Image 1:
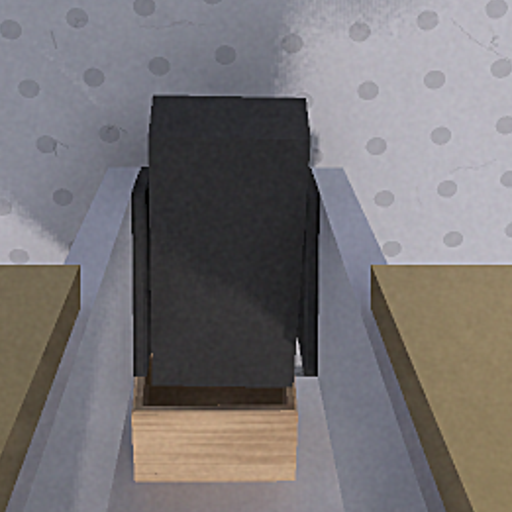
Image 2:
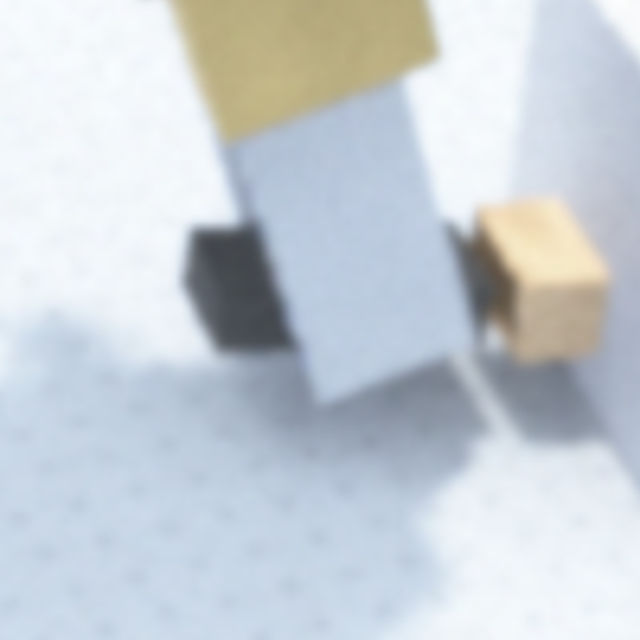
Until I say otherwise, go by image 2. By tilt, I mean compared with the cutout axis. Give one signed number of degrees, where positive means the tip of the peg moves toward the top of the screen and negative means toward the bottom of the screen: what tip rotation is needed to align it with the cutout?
2

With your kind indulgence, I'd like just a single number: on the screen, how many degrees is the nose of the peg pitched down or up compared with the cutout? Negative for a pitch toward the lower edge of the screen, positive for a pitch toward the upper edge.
-2°

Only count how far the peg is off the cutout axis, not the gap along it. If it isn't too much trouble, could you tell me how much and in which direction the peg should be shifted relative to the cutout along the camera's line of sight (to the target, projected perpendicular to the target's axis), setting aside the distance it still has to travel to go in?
1.0 mm toward the camera
